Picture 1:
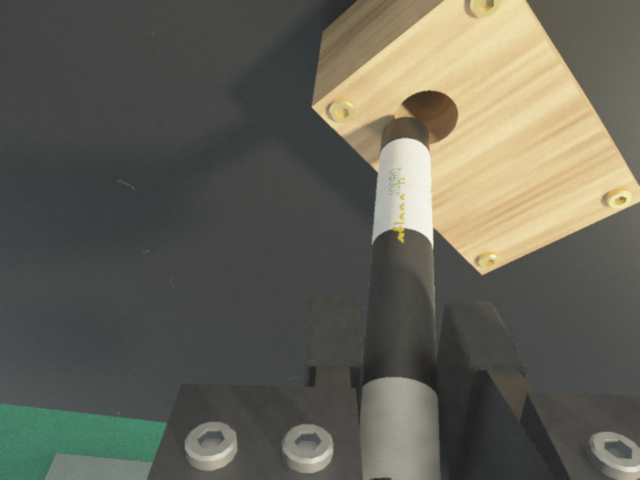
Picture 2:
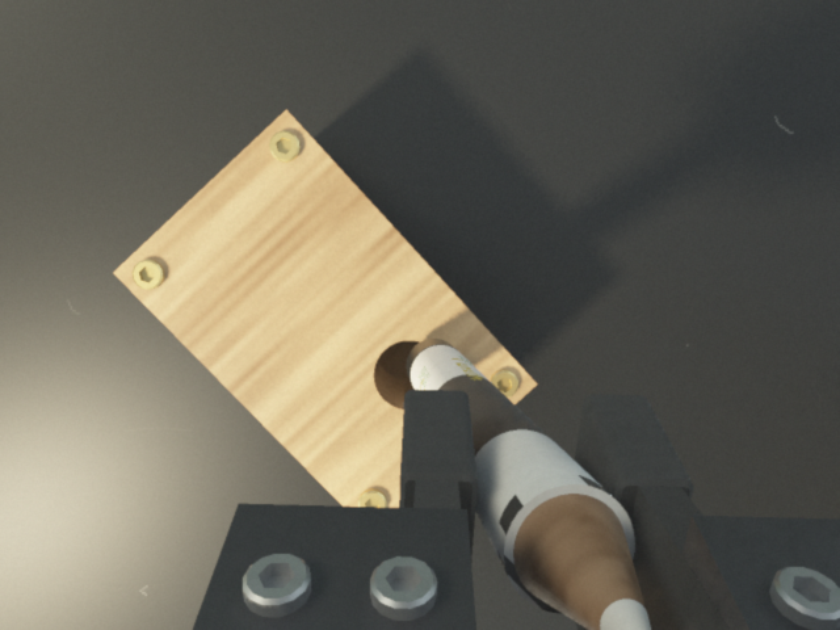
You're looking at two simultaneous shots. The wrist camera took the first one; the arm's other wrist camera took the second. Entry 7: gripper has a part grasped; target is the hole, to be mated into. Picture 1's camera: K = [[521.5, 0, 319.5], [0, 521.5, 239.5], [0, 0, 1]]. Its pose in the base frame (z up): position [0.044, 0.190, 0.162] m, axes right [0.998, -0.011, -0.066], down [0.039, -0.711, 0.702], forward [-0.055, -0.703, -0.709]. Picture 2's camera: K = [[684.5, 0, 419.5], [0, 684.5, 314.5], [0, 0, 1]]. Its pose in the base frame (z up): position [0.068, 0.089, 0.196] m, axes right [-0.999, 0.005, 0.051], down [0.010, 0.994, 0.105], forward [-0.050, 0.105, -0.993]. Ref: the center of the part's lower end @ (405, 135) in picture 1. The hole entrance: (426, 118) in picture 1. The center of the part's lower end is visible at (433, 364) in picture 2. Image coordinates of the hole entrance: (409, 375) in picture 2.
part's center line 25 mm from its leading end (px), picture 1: (403, 198)
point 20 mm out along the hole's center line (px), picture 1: (433, 166)
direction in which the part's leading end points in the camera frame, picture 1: [0.13, -0.69, 0.71]
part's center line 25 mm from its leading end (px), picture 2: (451, 389)
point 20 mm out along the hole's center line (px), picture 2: (412, 395)
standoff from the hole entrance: 3.3 mm
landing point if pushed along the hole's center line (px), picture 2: (432, 362)
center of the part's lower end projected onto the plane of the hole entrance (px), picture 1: (404, 128)
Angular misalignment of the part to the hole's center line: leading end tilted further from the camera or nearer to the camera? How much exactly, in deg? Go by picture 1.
further, 1°
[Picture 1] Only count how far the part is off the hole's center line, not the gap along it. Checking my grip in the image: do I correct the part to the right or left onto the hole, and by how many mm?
Right, 5.6 mm
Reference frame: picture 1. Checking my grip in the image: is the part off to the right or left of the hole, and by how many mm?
Left, 5.6 mm
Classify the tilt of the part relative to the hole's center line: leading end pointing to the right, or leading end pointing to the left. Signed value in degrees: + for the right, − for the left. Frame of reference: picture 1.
4
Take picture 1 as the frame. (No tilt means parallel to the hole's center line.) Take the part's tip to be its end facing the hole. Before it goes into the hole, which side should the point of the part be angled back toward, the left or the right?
It should be angled back toward the left.
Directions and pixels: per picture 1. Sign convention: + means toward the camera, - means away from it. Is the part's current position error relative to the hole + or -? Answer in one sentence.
The error is -.
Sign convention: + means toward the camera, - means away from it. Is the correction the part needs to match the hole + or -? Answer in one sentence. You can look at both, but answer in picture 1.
The correction is +.
